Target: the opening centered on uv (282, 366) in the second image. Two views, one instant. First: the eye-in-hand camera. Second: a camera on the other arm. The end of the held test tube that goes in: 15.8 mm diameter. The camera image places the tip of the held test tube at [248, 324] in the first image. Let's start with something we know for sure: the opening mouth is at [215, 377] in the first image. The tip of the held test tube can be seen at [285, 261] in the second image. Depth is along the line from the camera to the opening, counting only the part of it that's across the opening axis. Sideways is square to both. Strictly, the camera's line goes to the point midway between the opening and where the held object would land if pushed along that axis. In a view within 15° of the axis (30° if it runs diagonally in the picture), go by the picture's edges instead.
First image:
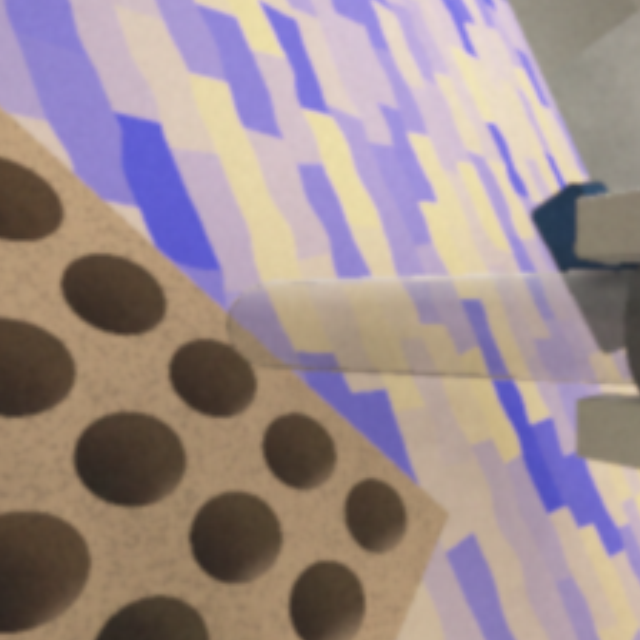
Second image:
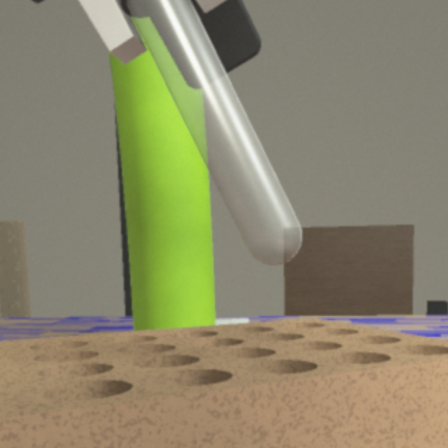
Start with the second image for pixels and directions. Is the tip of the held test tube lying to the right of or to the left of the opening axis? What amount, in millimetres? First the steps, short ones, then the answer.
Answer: Tip at [285, 261], opening at [282, 366]
Gap along the axis ≈ 26.9 mm
Pushed straight in, it lands at [287, 358]
Its miss has a component of 5.0 px right
Scale that way ≈ 3.72 px/mm
Offset = 5.0 / 3.72 = 1.3 mm
Answer: right, 1.3 mm

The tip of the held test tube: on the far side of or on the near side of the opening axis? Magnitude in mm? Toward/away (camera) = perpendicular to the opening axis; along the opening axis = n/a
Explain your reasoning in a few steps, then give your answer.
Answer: The second image: tip at [285, 261], opening at [282, 366]
The first image: tip at [248, 324], opening at [215, 377]
Let g be the gap along the axis, d the offset away from the second image's camera, and s the offset to the right in the second image
s ≈ 1.3 mm
In the second image it looks 28.4 mm out along the axis: 0.98 g + 0.2 d = 28.4
In the first image it looks 9.7 mm out along the axis: 0.63 g - 0.74 d + 0.25 s = 9.7
Solving: g = 26.9 mm, d = 10.2 mm
Answer: far side, 10.2 mm

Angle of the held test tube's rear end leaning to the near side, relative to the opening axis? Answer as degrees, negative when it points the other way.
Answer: -4

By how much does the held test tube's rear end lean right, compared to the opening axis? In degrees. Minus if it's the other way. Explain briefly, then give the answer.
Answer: Tip at [285, 261]
50 mm back along its center line: [203, 94]
If it were straight, that would be at [283, 69]
The difference has a component of 80.9 px left
At about 3.77 px/mm, that's 80.9 / 3.77 = 21.5 mm
Its rear end leans asin(21.5 / 50) = 25° that way, so its tip points right
Answer: -25
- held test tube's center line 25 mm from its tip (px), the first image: [351, 325]
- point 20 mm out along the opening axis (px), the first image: [275, 337]
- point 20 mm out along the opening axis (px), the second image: [281, 289]
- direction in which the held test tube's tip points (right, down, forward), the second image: [0.44, 0.90, 0.04]
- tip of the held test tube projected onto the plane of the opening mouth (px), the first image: [163, 382]
